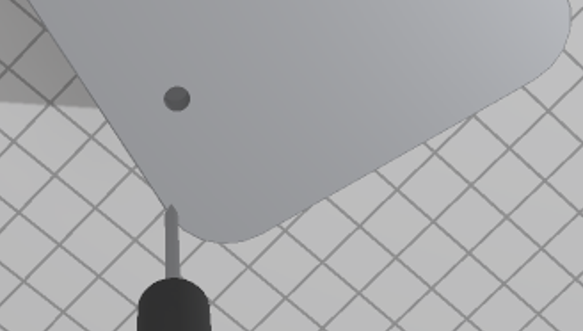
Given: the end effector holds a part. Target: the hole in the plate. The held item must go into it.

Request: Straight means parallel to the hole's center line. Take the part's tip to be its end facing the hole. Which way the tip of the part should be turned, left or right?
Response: It should be turned to the left.
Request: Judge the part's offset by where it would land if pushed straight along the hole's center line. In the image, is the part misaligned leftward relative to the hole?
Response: Yes
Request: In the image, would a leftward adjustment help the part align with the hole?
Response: No
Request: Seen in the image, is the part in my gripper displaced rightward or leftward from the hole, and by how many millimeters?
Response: Leftward, 3.4 mm
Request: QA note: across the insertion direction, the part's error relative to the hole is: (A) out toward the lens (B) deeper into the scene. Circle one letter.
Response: B
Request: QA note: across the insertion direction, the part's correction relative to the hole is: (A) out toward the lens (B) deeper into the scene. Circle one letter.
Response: A
